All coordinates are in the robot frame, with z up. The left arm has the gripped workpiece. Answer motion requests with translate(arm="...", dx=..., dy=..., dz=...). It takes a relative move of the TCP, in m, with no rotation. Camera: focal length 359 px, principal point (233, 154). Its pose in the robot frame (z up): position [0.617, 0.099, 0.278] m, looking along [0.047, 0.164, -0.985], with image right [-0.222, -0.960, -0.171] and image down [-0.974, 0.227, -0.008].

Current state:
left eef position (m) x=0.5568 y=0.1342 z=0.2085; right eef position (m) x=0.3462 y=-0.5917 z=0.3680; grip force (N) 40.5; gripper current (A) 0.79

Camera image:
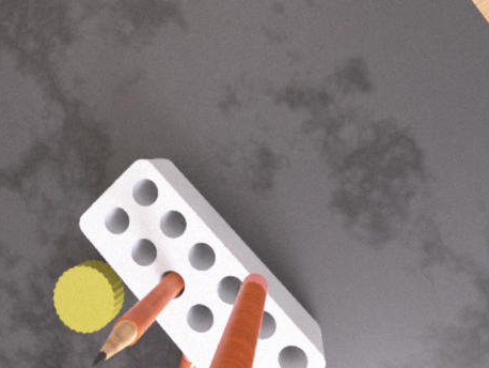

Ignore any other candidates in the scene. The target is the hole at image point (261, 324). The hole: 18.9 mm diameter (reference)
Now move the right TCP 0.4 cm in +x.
translate(arm="right", dx=0.0040, dy=0.0000, dz=0.0000)
